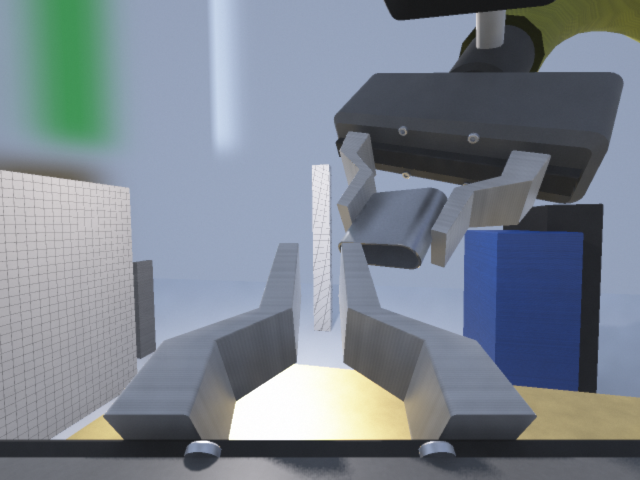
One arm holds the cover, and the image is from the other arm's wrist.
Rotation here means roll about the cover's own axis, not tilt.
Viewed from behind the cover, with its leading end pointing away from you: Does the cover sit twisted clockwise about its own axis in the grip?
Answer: yes
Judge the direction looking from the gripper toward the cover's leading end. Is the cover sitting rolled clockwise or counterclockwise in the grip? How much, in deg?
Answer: clockwise, 18°
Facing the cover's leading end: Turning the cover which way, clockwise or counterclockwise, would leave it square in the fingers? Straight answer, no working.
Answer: clockwise
